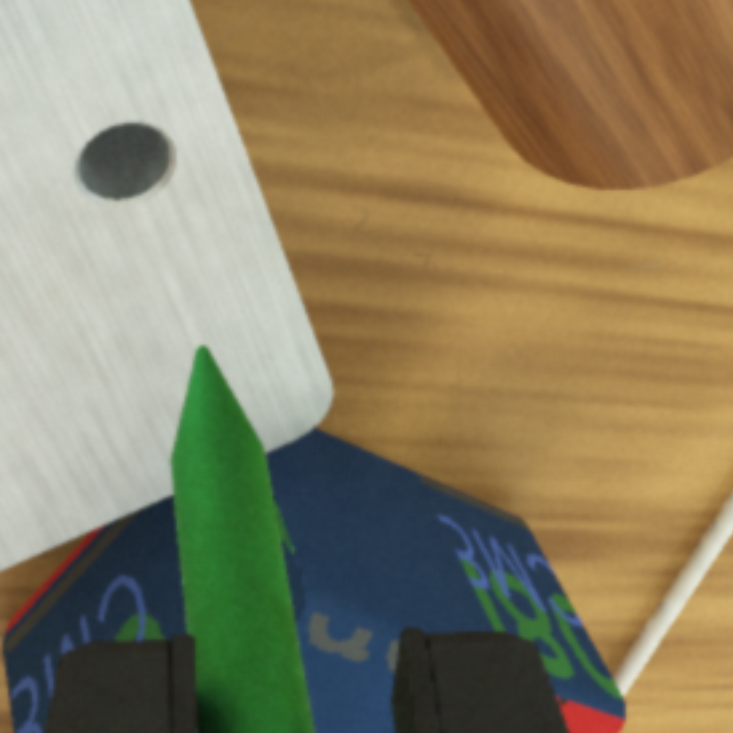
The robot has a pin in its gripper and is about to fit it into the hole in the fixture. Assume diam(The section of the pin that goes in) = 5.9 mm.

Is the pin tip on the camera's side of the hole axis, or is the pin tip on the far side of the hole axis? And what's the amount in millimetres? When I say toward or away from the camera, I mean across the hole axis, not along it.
Camera's side, 4 mm
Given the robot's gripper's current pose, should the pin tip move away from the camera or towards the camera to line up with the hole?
Away
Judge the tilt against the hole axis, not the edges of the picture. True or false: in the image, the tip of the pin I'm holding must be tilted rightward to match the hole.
False
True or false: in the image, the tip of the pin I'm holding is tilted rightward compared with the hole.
True
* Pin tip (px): (202, 350)
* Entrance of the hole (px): (125, 165)
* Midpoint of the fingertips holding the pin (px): (295, 665)
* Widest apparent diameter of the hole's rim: 94 px
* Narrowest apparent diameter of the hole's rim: 74 px
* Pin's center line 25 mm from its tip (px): (254, 719)
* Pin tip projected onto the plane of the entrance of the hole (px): (124, 126)
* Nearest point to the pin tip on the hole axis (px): (203, 394)
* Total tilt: 8.7°
